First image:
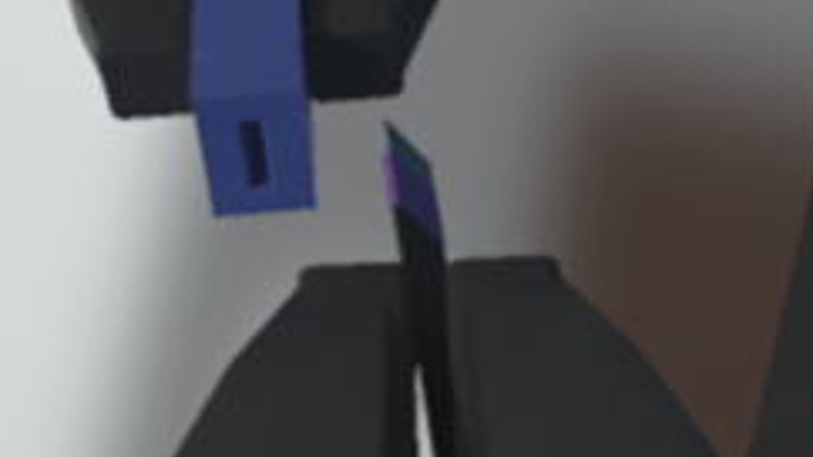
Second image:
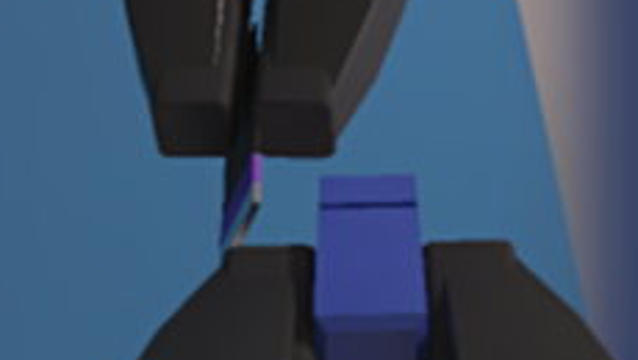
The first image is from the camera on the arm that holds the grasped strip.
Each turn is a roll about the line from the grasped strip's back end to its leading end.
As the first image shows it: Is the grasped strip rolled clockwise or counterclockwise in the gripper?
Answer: Counterclockwise
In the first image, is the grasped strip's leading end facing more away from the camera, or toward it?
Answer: Away
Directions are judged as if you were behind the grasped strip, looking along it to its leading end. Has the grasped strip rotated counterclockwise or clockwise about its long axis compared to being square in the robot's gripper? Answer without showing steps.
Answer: Counterclockwise
